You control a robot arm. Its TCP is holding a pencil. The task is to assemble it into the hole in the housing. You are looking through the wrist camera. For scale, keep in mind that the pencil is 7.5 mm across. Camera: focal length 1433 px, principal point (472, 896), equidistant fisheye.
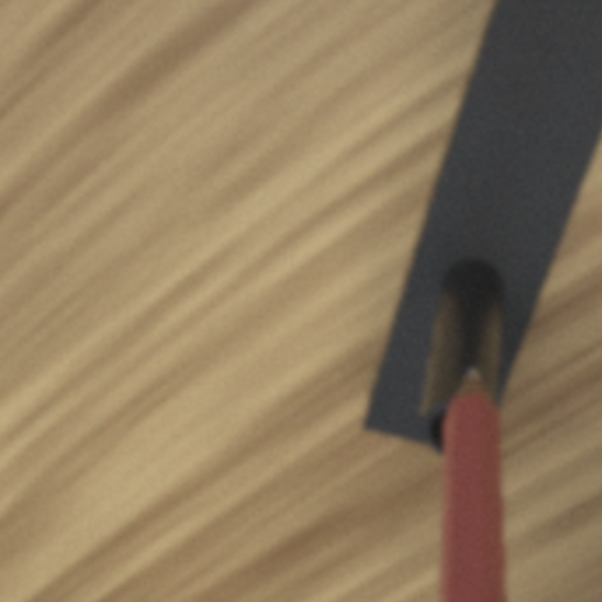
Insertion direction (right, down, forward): [0.05, -0.80, 0.60]
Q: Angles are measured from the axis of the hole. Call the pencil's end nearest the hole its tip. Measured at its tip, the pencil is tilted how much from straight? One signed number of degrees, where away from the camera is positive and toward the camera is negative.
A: +8°
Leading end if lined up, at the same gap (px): (455, 435)
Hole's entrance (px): (456, 430)
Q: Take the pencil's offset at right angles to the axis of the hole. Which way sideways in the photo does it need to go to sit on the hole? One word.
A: left
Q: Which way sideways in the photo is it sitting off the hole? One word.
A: right
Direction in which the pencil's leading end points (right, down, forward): [0.00, -0.71, 0.71]
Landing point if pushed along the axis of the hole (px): (472, 367)
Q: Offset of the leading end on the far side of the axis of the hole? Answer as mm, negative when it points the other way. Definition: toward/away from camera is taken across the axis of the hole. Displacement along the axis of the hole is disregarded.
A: -11.6
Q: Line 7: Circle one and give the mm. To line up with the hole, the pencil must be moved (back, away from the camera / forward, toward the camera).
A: Back, away from the camera, 11.6 mm
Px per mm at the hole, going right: 6.7
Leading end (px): (472, 371)
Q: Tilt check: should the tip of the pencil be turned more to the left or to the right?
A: right
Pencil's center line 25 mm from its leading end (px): (472, 449)
